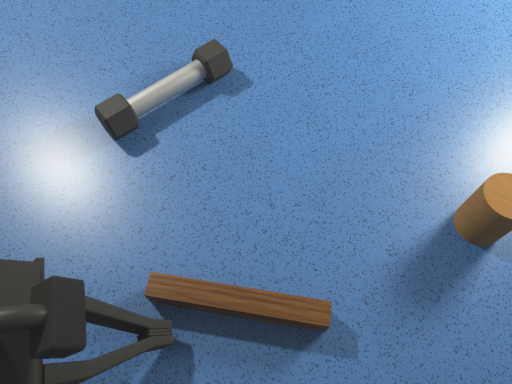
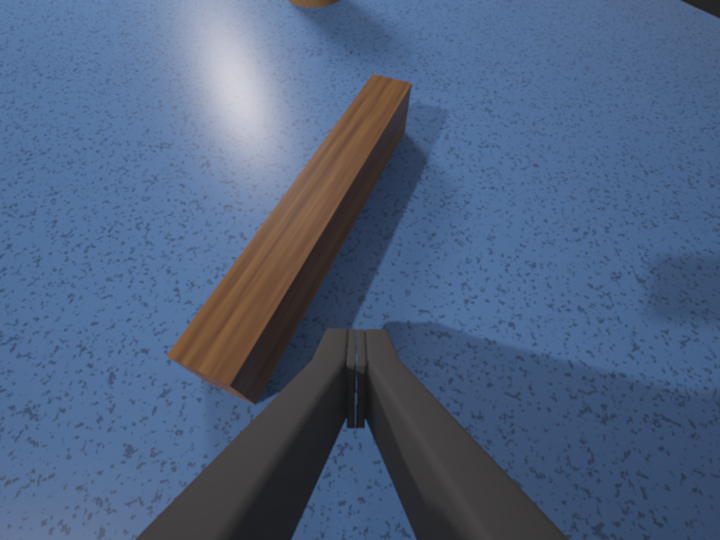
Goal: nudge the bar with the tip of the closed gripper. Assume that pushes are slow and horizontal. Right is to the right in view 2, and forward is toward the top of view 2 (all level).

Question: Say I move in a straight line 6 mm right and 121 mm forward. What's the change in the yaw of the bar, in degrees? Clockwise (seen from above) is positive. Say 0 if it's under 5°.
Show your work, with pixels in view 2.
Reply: The push goes from (356, 355) to (369, 127).
In view 2, it goes mostly up.
The center of mass is at (326, 205).
The push's line passes right of the center of mass.
Pushing up, right of the center of mass, turns it counterclockwise.
Answer: -10

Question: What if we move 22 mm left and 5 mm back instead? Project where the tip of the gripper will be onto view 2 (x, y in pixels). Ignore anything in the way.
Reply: (287, 369)
